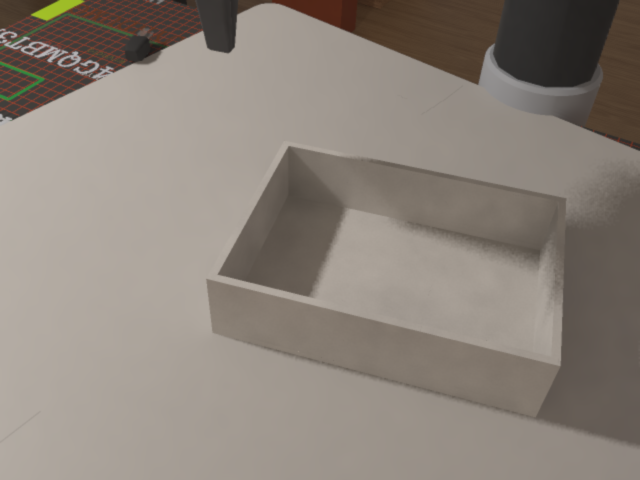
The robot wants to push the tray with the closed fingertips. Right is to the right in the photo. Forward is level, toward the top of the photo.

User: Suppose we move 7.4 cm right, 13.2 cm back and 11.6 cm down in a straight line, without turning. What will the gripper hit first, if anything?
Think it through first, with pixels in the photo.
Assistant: Path of the gripper's tip: [221, 49] to [358, 400]
Height above the table: 10.3 cm to -1.2 cm
After 15.0 cm, a finger hits the tray at [335, 303].
Answer: The tray
